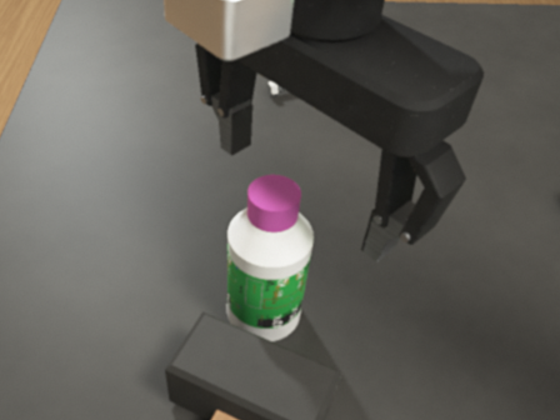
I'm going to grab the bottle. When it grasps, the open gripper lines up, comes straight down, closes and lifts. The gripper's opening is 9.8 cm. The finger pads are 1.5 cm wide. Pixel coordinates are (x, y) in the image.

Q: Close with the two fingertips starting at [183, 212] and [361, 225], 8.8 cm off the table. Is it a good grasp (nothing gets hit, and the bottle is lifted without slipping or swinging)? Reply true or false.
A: true
